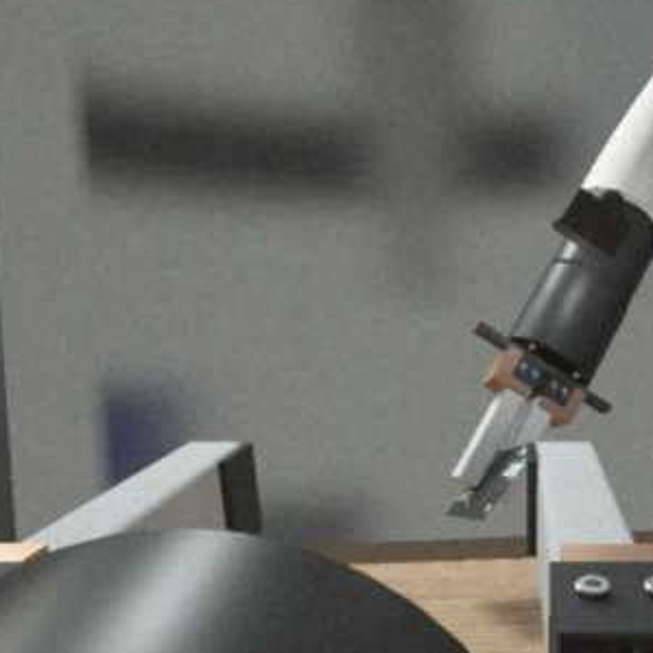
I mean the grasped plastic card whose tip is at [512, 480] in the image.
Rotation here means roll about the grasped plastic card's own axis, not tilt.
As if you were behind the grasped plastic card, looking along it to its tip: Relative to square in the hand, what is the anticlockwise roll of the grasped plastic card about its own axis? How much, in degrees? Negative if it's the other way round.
10
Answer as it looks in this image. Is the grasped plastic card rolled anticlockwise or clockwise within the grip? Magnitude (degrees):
clockwise, 10 deg
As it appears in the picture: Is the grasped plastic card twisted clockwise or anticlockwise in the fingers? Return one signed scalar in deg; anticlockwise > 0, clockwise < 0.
-10
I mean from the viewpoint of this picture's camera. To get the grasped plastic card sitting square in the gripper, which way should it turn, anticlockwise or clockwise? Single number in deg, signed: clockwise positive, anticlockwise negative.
-10
